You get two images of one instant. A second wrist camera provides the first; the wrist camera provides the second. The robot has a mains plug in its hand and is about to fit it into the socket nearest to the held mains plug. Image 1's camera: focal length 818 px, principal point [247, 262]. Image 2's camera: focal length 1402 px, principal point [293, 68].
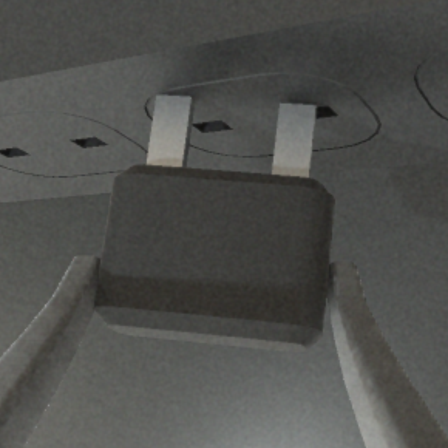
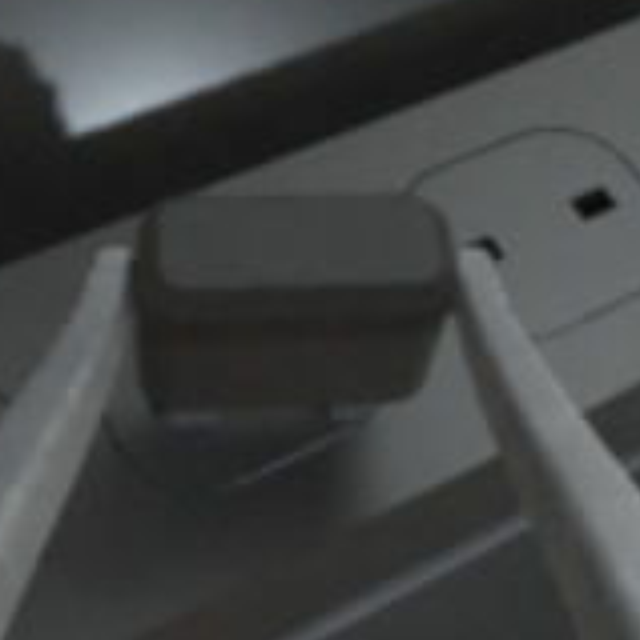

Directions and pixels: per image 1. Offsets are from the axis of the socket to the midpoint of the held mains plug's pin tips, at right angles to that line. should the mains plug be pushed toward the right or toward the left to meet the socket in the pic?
toward the right
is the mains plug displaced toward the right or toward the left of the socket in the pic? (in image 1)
toward the left
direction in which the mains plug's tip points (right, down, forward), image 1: [0.11, -0.97, 0.22]
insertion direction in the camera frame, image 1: [0.09, -0.97, 0.23]
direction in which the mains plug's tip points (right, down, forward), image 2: [-0.09, 0.65, 0.75]
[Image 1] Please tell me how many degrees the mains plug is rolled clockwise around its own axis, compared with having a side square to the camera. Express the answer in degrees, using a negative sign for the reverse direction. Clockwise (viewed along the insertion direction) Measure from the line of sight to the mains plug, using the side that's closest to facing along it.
-9
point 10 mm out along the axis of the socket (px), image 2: [242, 324]
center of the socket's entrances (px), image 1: [262, 120]
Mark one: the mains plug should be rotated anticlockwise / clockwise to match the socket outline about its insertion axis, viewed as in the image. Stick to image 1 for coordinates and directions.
anticlockwise
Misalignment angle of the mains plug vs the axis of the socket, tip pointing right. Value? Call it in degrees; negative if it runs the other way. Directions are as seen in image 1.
1
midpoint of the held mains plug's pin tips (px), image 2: [271, 411]
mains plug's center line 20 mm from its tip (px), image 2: [283, 338]
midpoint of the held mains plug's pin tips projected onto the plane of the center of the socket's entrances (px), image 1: [237, 99]
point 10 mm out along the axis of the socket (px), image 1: [257, 170]
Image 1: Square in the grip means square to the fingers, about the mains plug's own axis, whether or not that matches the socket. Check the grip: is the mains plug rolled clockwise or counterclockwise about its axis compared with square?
counterclockwise
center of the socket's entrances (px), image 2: [239, 359]
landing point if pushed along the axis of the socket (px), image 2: [271, 412]
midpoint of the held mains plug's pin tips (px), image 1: [236, 102]
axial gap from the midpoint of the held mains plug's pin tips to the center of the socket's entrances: 0 mm
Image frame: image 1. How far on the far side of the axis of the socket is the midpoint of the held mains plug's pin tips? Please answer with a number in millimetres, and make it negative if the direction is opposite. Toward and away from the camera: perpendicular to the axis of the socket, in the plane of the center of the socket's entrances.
-8
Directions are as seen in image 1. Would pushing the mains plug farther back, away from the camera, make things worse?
No
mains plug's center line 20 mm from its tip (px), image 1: [223, 209]
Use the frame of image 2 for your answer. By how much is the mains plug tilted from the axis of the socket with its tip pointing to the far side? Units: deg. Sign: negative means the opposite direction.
-1
